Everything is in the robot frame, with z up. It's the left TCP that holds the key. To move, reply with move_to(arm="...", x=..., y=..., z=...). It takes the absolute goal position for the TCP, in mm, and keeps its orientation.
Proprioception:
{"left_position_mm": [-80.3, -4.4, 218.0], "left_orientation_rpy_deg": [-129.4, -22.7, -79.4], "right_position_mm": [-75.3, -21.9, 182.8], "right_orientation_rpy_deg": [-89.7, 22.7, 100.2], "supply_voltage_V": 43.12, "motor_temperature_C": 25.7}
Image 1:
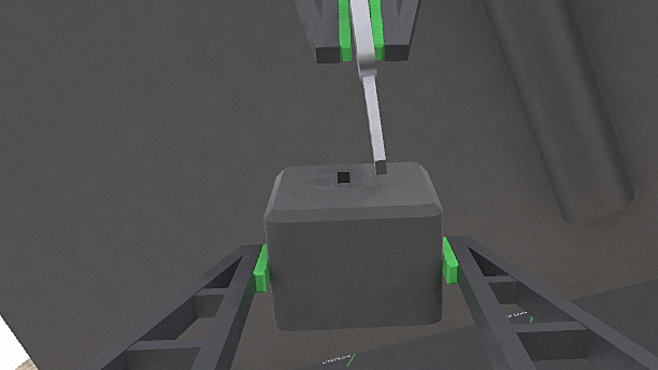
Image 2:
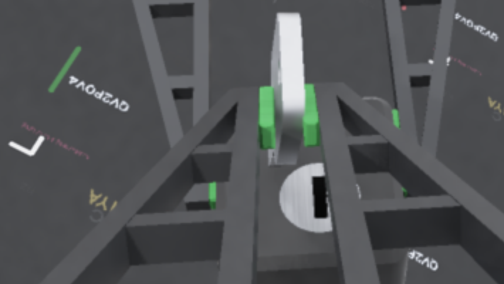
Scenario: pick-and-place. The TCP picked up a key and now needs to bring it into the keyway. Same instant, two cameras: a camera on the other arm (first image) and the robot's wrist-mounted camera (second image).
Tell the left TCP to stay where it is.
move_to(arm="left", x=-80.3, y=-4.4, z=218.0)
